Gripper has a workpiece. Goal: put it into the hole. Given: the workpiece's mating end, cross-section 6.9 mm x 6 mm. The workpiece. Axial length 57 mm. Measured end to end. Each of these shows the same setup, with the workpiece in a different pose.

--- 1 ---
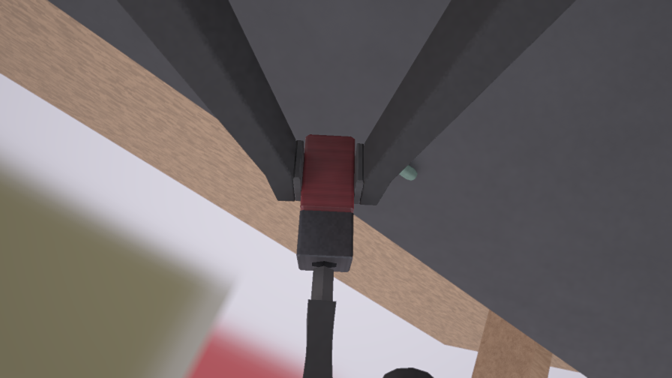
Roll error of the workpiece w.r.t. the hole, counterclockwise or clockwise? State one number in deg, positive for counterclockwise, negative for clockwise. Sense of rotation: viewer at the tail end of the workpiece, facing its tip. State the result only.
-2.1
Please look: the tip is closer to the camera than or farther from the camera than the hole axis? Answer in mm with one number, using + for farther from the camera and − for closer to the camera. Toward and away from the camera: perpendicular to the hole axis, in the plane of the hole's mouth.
3.8
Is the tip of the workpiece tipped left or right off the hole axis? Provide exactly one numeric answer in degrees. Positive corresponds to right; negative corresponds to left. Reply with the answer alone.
0.4
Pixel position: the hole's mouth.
(324, 264)

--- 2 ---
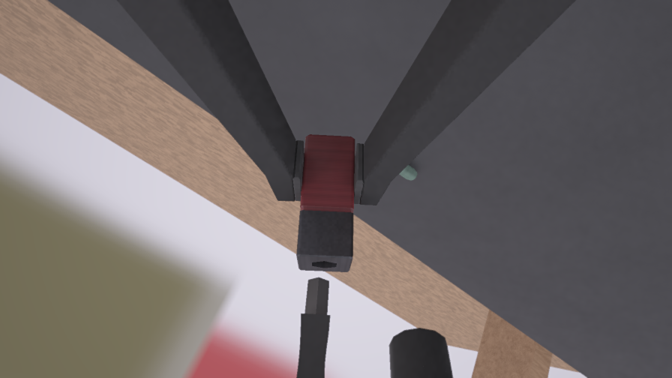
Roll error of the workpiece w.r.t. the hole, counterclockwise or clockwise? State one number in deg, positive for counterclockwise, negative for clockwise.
0.0
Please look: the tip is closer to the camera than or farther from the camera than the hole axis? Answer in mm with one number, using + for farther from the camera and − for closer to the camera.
1.7
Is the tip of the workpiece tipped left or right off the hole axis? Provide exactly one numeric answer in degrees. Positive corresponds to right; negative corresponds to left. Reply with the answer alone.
1.4
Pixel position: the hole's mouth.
(324, 264)

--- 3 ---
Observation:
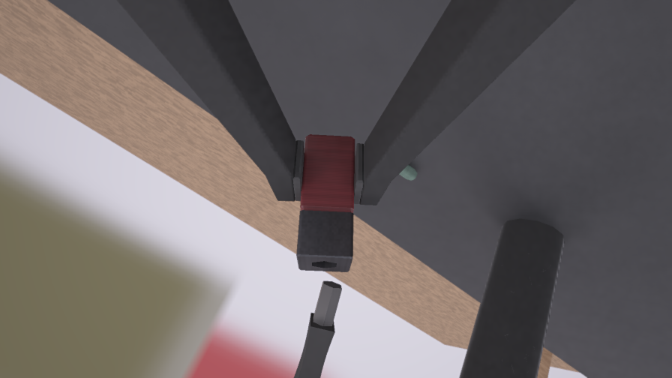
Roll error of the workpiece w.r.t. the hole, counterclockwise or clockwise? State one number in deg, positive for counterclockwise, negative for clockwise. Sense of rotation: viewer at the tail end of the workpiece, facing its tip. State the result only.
-5.2
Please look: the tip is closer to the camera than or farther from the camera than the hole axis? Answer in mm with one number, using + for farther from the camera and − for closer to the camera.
11.5
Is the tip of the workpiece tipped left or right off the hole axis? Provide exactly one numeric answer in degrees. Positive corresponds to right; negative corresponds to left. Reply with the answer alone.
12.4
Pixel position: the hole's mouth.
(324, 264)
